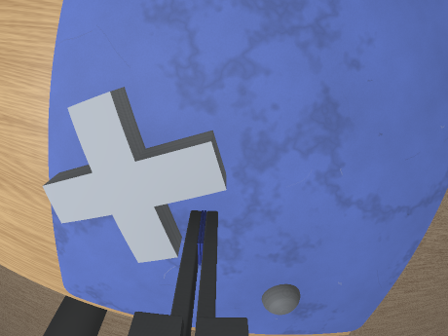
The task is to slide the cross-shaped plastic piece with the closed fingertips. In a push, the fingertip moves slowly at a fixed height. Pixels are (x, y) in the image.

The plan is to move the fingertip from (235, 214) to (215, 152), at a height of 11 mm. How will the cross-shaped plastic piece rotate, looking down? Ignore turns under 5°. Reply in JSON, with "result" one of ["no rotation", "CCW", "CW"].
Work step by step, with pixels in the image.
In the image, it goes mostly up.
The center of mass is at (128, 181).
The push's line passes right of the center of mass.
Pushing up, right of the center of mass, turns it counterclockwise.
Answer: {"result": "CCW"}
